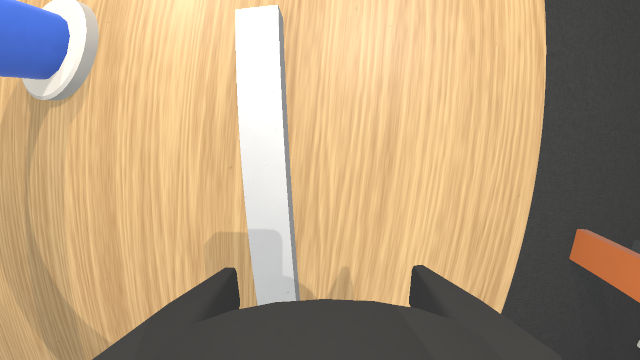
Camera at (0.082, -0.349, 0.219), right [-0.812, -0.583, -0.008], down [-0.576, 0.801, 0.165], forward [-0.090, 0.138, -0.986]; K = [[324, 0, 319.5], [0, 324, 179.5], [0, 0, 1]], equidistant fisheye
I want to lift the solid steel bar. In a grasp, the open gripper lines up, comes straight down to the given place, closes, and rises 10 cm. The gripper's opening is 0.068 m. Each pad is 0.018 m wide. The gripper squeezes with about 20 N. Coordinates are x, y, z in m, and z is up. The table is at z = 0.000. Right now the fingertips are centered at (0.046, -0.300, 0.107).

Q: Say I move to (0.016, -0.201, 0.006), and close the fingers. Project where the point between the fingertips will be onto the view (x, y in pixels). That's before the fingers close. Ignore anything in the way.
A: (281, 332)

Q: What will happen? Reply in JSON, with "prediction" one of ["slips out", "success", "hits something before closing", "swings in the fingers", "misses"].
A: {"prediction": "swings in the fingers"}
